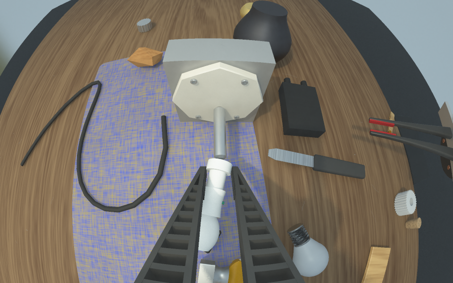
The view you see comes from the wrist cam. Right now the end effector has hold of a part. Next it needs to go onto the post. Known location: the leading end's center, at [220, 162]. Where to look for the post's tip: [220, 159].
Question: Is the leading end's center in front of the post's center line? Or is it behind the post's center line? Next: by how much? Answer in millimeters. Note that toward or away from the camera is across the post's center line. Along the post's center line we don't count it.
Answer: Unclear from this view: probably between 4.0 mm in front and 7.0 mm behind. I'd look again from closer, or from another side.
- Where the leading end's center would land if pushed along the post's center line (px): [220, 159]
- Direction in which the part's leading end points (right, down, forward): [0.20, -0.89, 0.40]
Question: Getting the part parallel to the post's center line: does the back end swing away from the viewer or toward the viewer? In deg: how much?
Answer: Away, 1°
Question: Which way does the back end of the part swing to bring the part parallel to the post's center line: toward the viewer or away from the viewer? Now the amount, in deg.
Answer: Away, 1°
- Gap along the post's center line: 3.0 mm
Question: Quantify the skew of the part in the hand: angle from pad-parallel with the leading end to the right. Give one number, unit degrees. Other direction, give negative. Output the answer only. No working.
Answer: 12
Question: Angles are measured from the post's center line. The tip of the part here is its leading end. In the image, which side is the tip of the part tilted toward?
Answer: Right
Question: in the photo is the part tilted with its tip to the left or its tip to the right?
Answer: right
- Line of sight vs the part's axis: 73°
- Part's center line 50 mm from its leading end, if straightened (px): [221, 227]
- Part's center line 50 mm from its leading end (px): [205, 225]
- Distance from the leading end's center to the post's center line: 0.1 mm
